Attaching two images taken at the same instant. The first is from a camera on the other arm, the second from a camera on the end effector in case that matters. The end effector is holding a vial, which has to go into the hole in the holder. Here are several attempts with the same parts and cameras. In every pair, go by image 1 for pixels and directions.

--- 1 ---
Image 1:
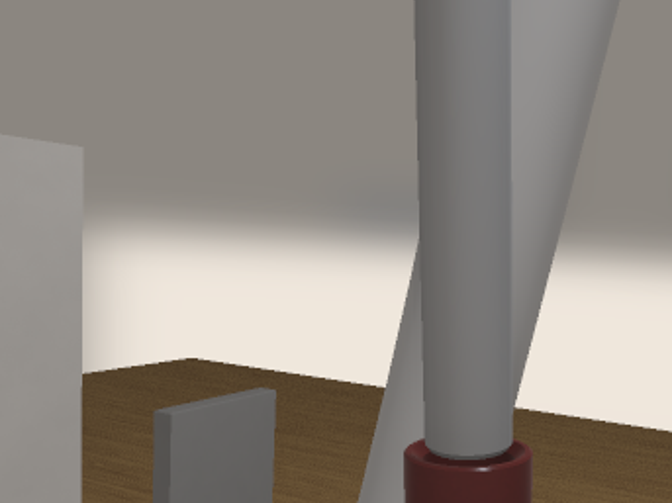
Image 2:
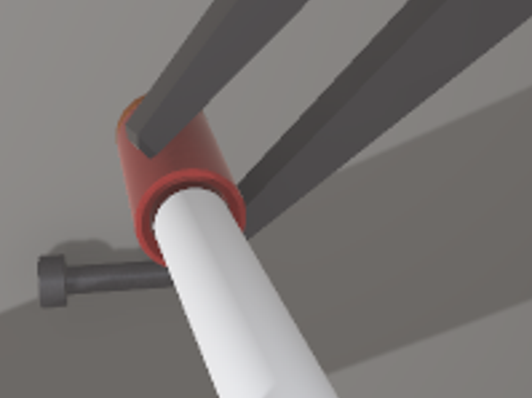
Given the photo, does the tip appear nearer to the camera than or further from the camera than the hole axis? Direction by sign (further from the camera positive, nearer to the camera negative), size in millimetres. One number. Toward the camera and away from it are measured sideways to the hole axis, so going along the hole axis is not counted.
-0.1

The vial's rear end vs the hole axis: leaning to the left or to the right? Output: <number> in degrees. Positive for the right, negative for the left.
-1
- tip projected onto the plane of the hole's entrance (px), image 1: (468, 449)

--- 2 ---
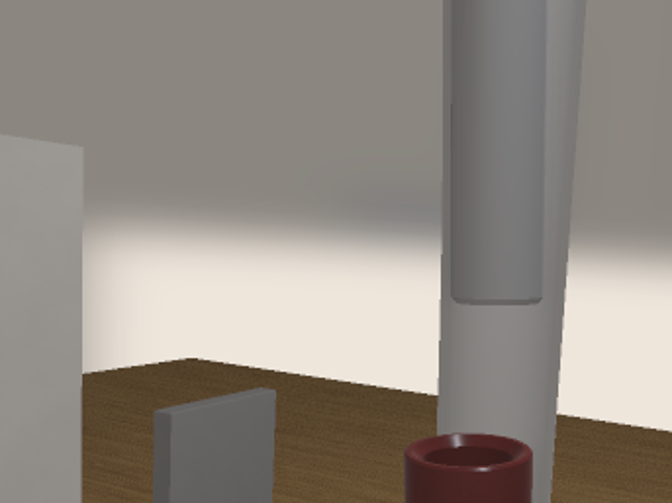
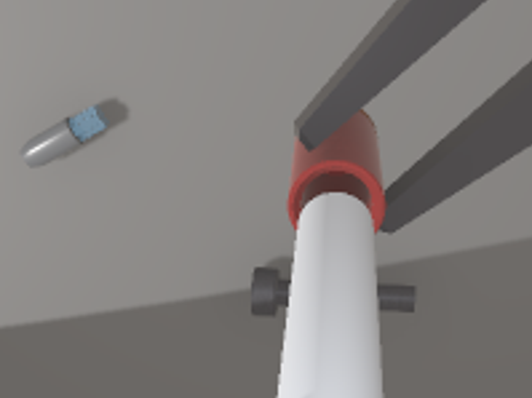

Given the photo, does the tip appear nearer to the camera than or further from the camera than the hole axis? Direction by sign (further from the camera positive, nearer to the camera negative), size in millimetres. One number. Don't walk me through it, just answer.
-3.4

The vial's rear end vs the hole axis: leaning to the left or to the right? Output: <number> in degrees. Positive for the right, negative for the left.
0
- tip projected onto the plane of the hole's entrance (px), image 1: (496, 455)

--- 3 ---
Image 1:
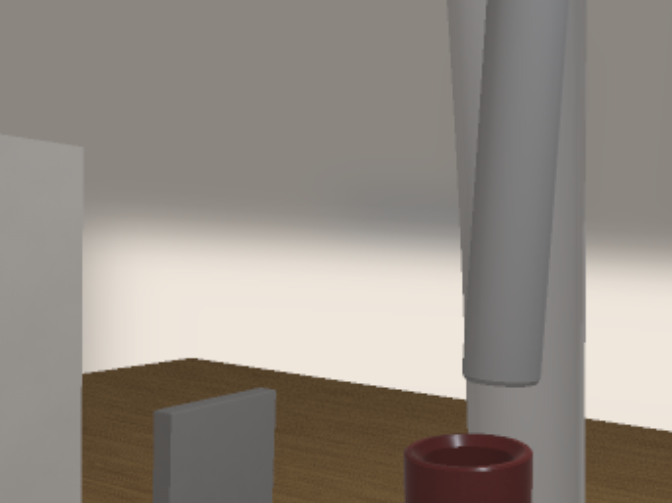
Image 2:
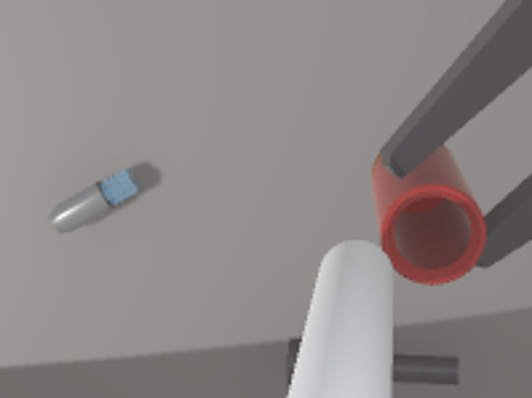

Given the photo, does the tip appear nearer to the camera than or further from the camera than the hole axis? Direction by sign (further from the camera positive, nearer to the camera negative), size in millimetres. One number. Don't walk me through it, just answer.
15.9

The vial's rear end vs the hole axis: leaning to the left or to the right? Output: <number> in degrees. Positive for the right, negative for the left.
4
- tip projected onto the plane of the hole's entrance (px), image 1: (500, 426)

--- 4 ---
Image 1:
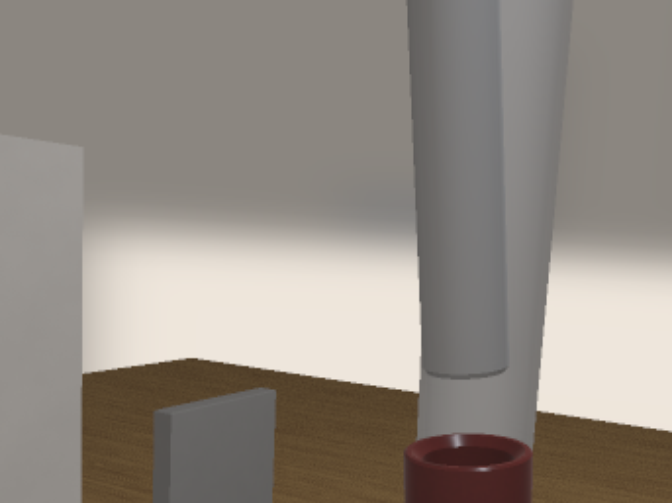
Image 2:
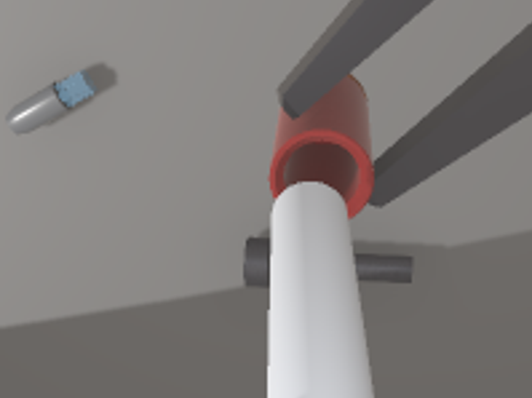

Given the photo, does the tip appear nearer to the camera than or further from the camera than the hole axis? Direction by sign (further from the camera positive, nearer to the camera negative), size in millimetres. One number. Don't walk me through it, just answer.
3.2

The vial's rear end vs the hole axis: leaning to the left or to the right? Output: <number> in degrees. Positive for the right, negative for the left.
-2
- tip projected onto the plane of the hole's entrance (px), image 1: (466, 444)

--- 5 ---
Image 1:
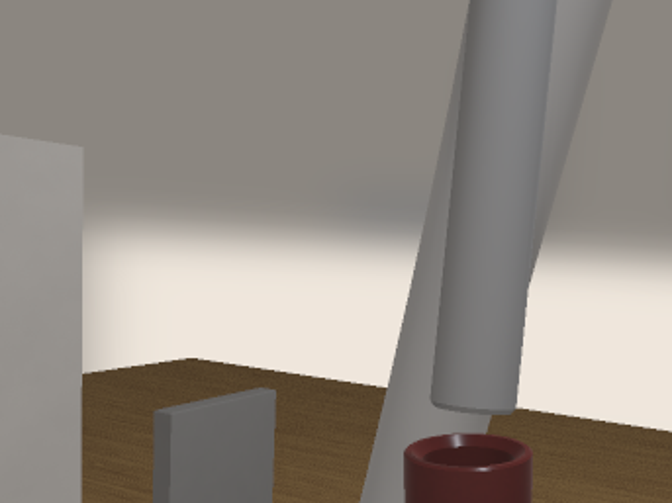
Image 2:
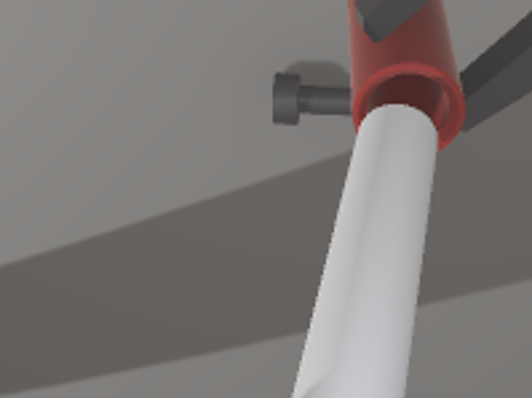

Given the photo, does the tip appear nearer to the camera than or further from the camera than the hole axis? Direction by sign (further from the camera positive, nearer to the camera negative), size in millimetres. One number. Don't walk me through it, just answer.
2.4

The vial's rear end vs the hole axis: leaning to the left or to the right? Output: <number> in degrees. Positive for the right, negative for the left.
6
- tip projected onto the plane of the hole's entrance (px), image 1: (472, 445)
